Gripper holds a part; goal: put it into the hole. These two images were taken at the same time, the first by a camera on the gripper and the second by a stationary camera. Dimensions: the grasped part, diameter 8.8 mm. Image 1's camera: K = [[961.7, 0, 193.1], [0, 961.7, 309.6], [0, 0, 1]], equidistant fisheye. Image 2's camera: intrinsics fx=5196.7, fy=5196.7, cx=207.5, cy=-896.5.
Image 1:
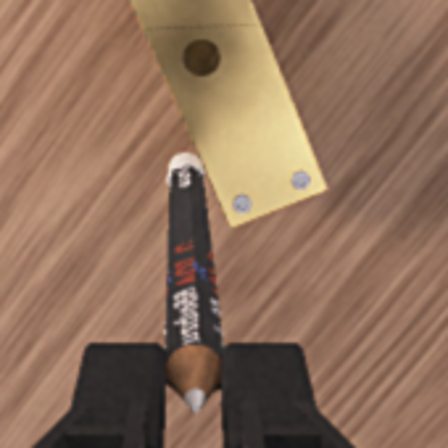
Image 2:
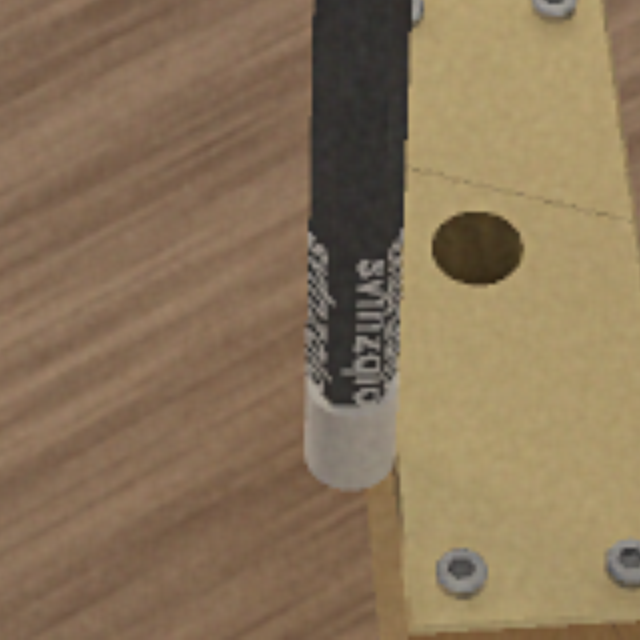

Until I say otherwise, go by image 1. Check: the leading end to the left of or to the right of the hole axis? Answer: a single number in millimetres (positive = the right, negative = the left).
-4.0
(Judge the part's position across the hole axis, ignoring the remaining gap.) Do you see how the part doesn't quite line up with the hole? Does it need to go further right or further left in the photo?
It needs to go further right.
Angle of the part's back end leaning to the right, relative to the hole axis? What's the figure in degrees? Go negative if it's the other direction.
1
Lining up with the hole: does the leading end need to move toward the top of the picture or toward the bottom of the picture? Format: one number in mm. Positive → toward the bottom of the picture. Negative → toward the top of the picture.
-28.1
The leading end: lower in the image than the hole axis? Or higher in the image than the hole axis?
Lower
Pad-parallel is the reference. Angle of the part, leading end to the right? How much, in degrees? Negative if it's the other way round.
-1
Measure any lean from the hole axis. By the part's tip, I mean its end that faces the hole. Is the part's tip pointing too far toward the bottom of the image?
Yes
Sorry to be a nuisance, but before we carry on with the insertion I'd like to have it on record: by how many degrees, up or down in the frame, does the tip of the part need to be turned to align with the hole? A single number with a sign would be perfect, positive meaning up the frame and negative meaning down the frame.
+2°
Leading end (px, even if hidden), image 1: (185, 169)
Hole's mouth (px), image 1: (201, 57)
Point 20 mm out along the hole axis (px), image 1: (202, 69)
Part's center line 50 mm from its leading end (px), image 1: (188, 222)
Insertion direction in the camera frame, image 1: [0.00, -0.38, 0.92]
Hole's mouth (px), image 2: (477, 248)
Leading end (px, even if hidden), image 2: (349, 458)
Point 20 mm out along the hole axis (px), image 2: (479, 120)
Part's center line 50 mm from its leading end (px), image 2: (359, 117)
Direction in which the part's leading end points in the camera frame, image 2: [0.00, 0.78, 0.62]
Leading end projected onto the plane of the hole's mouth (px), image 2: (349, 460)
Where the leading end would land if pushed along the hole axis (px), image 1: (185, 169)
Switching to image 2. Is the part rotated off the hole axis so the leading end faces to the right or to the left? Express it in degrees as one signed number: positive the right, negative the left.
-1
